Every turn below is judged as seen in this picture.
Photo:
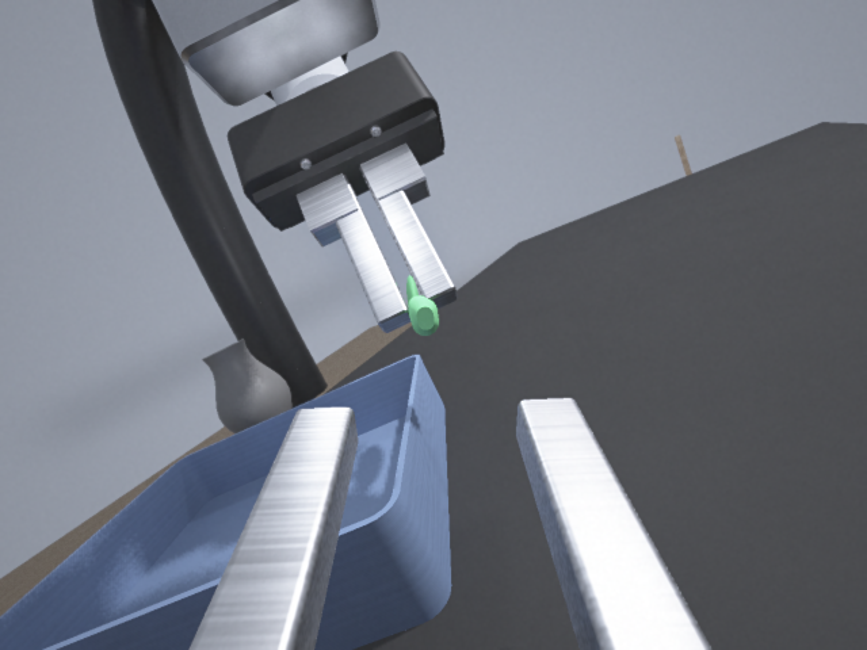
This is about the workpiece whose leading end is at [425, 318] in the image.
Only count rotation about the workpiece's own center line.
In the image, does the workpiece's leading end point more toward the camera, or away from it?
Toward
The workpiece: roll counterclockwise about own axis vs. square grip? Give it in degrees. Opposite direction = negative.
-17
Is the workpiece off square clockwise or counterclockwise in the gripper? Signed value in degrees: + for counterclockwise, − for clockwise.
-17
